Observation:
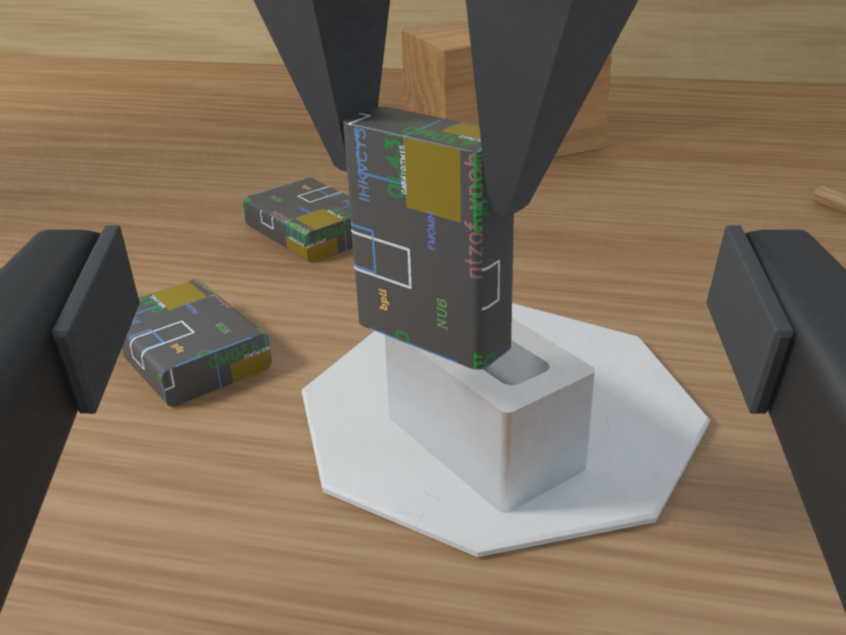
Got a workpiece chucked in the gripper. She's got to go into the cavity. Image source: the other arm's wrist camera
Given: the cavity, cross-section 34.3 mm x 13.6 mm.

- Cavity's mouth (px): (484, 345)
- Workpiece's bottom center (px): (432, 334)
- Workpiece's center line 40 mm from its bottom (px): (427, 149)
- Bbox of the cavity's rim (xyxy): [419, 308, 555, 388]
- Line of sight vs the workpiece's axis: 59°
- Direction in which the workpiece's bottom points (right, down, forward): [0.03, 0.87, 0.49]
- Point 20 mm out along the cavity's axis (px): (485, 271)
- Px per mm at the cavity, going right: 4.2
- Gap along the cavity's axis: 0.017 m
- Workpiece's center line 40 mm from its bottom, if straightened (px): (428, 150)
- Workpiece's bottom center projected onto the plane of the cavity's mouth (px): (434, 399)
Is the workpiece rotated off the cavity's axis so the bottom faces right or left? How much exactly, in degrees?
0°
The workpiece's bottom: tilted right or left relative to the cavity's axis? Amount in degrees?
0°
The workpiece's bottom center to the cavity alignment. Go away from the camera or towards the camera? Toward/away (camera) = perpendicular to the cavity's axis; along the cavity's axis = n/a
Away
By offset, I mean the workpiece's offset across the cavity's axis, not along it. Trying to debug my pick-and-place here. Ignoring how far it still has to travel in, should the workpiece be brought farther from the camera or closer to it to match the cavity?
Farther
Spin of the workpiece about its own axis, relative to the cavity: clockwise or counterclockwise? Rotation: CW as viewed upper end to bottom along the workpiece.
Counterclockwise
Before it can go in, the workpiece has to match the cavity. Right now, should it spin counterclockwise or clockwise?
clockwise
